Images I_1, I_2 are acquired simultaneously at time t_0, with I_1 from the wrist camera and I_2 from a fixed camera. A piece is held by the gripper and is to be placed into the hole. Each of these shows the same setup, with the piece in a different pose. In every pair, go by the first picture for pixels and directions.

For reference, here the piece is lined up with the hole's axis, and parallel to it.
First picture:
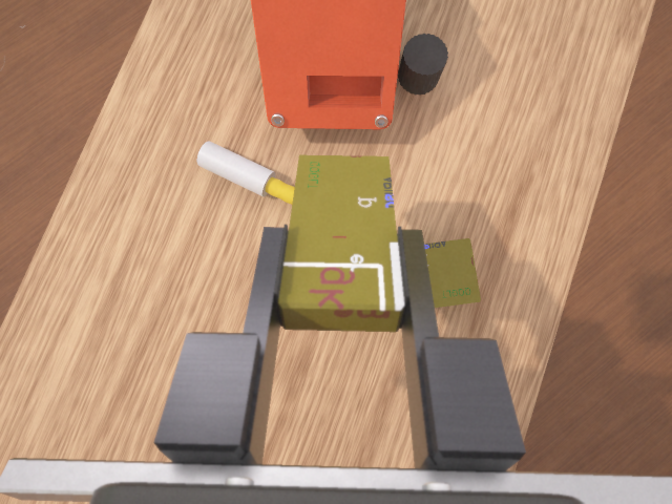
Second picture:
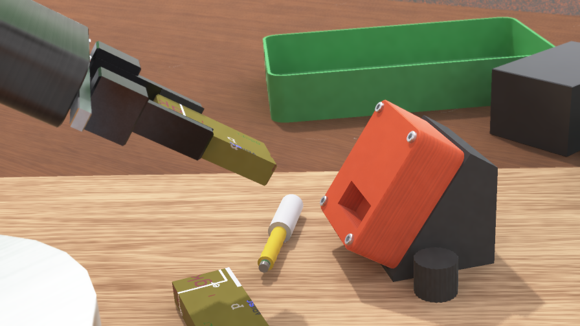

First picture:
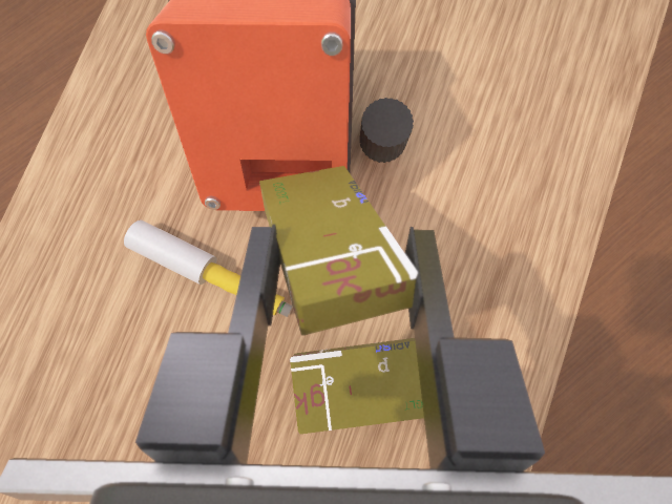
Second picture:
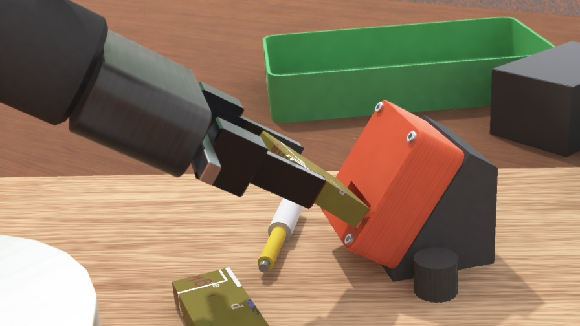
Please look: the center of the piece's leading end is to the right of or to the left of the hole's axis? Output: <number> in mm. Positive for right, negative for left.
+7
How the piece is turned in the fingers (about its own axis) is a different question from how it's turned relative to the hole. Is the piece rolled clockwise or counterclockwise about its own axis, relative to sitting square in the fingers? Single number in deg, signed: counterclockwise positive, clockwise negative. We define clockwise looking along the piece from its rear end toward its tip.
+3
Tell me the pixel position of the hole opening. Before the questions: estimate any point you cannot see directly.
[287, 176]
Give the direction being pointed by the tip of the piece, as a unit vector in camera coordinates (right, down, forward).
[-0.28, -0.60, 0.75]
